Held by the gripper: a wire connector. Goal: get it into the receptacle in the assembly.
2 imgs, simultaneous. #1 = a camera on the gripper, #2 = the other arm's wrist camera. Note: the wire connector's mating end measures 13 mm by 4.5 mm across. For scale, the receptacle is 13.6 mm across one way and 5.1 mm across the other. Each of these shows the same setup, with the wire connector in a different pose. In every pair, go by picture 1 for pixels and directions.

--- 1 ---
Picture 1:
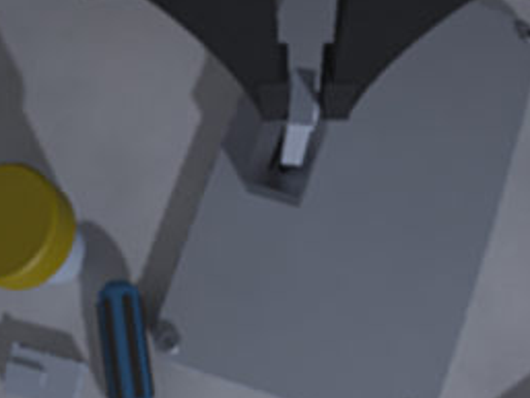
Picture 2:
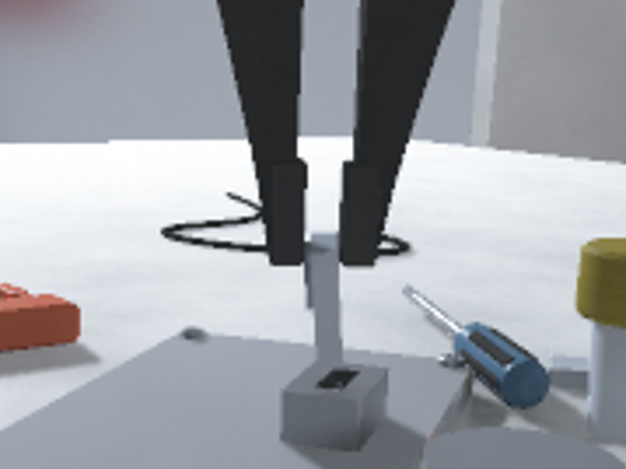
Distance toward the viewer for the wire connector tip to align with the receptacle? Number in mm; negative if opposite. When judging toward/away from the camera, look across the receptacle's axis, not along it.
0.1

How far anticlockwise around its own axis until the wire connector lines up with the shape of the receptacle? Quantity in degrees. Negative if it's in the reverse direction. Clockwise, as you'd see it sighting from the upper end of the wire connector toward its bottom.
-15

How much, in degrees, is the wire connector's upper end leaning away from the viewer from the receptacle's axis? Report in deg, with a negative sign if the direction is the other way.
5

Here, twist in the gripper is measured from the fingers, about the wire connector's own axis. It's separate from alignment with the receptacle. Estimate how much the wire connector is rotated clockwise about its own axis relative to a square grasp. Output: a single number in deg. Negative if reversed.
4
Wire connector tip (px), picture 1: (292, 140)
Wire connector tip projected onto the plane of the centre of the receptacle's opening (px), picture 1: (292, 146)

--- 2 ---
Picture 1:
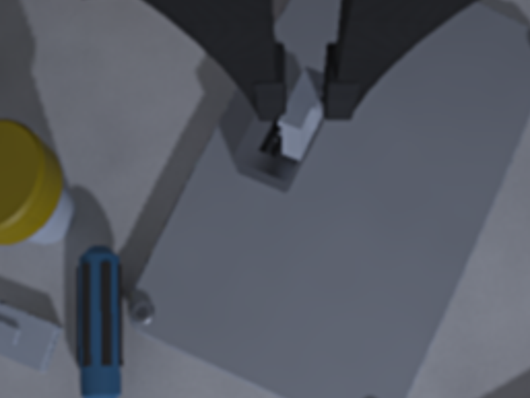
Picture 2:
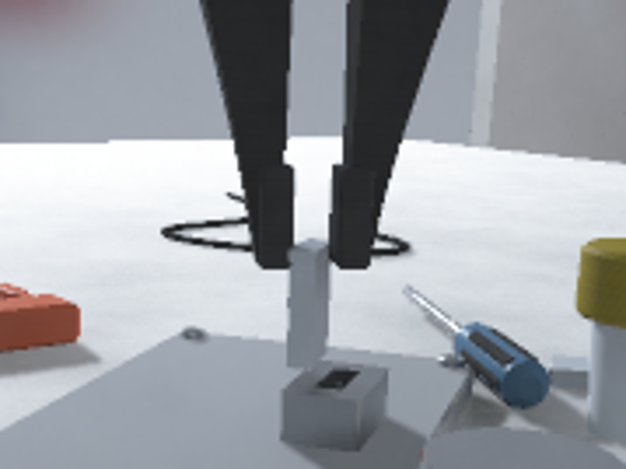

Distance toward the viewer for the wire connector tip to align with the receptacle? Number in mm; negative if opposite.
-2.3

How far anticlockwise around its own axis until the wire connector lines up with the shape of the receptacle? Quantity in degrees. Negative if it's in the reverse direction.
-2

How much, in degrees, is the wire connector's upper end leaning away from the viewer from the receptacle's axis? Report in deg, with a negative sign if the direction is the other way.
0

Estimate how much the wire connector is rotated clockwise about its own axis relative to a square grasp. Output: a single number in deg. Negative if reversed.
24
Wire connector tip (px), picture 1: (302, 134)
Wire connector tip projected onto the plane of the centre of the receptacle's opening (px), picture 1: (302, 139)

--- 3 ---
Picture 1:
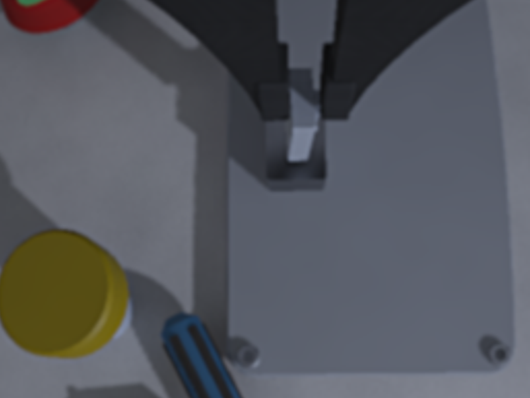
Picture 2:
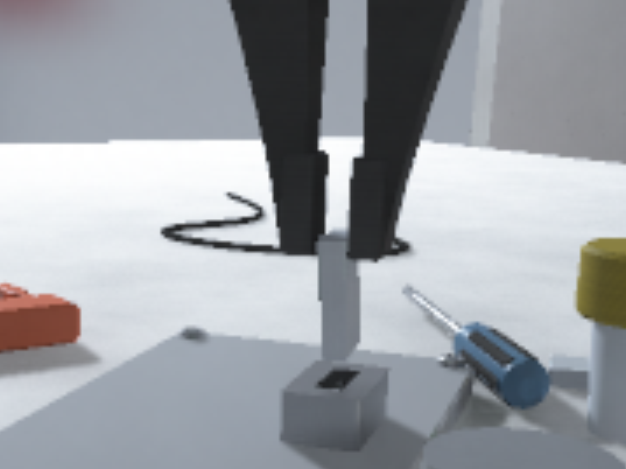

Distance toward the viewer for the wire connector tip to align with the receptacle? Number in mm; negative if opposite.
-1.9

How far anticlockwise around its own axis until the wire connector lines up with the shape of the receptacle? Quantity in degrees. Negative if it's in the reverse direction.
-3

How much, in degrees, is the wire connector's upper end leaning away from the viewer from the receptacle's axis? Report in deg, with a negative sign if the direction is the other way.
1

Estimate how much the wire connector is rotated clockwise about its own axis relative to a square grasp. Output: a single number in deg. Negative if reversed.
-3
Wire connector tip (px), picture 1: (295, 136)
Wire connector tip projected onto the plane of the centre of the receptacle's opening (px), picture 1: (295, 143)

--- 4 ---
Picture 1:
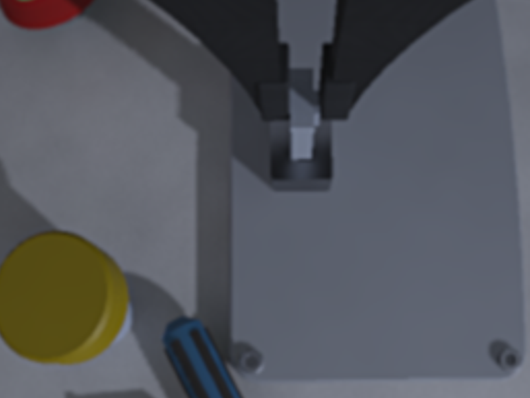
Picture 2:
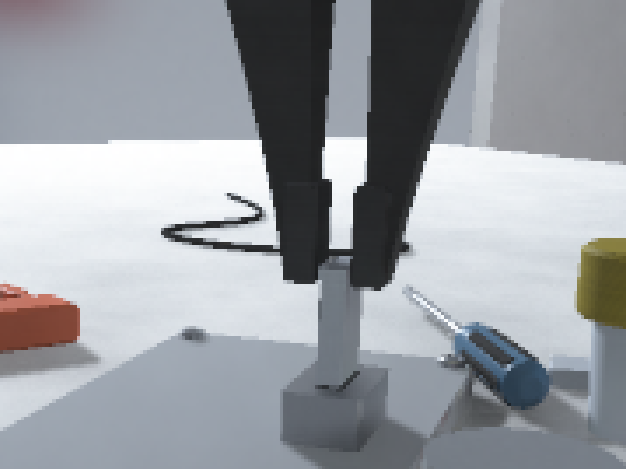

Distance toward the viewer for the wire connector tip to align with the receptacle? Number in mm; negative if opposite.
0.0

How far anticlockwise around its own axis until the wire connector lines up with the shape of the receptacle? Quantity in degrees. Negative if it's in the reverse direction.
0

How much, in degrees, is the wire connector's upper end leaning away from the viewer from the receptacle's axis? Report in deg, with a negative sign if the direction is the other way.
0

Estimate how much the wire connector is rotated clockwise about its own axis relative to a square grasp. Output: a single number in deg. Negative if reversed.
0
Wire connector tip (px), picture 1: (301, 135)
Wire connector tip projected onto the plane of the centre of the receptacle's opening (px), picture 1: (301, 135)

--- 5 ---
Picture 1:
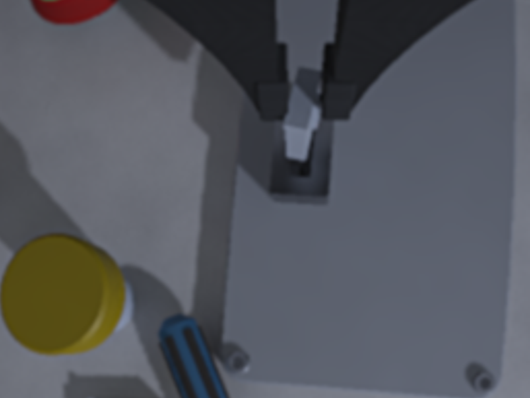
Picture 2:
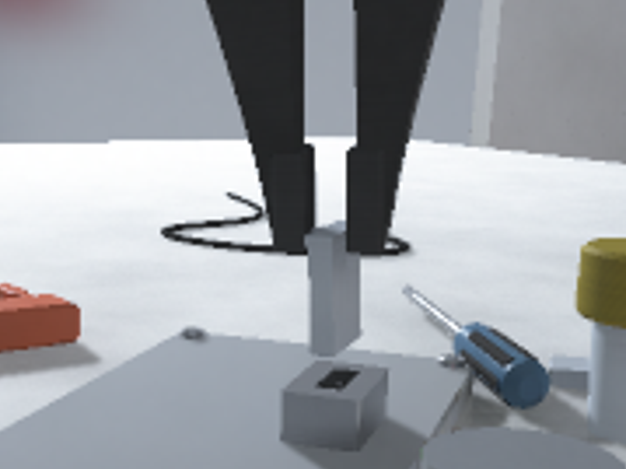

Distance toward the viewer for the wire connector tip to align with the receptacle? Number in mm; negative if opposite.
2.2

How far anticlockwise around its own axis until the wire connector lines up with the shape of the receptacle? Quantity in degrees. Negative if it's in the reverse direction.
8

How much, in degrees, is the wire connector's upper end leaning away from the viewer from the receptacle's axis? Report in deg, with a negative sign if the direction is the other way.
3

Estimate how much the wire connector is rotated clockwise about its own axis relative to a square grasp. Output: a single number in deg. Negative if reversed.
13
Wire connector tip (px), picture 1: (301, 134)
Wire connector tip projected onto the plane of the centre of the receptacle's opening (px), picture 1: (302, 143)

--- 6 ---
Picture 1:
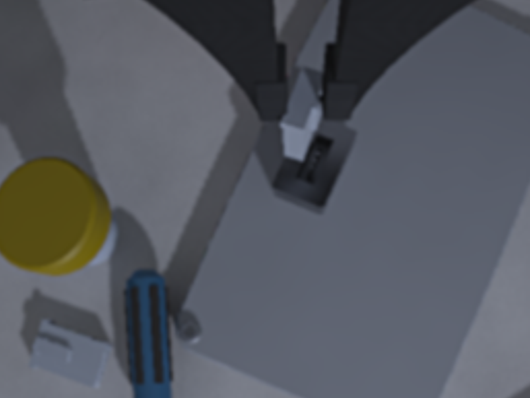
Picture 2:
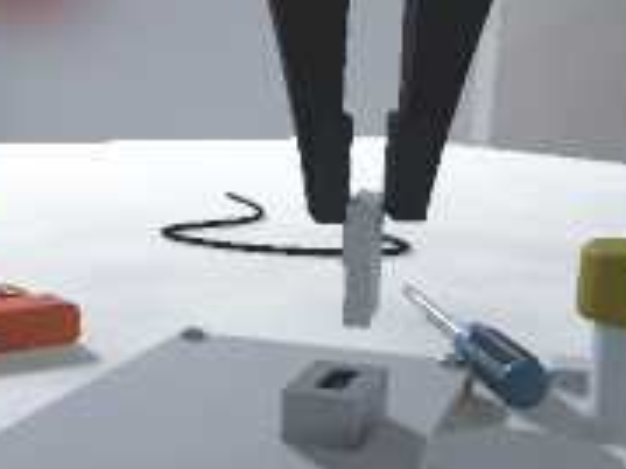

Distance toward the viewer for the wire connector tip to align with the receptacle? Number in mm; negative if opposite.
2.4

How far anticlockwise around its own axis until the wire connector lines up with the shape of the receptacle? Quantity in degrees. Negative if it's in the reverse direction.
-5

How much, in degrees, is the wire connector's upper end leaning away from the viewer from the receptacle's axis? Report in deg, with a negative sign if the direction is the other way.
4

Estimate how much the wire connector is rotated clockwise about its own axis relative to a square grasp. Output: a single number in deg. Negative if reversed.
19
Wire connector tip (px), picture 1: (302, 134)
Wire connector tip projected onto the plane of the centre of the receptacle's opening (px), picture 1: (302, 149)
